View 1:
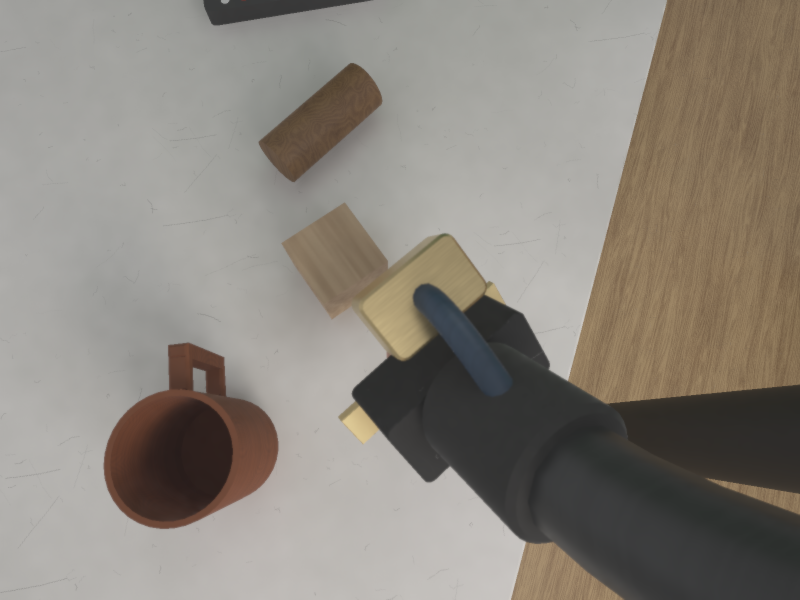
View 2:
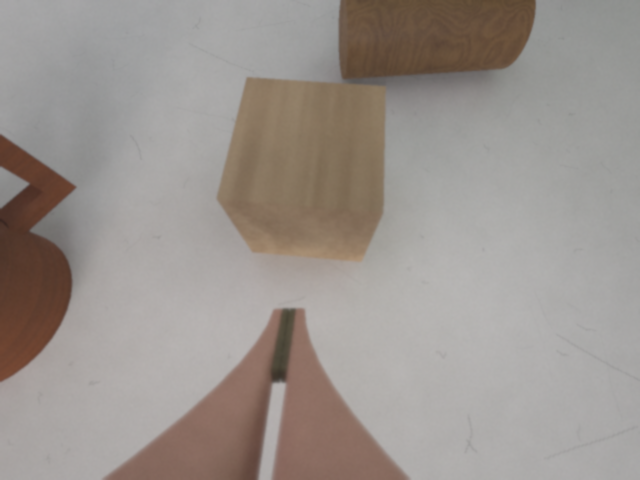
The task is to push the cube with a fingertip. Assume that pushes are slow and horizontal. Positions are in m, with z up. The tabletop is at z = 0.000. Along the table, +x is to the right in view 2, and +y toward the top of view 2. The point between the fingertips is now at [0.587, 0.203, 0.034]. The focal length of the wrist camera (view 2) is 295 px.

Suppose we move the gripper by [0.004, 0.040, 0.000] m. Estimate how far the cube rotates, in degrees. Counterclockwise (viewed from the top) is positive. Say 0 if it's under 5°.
0

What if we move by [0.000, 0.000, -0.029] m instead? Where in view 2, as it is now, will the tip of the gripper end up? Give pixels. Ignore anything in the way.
[296, 321]

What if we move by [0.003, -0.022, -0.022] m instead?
[300, 381]
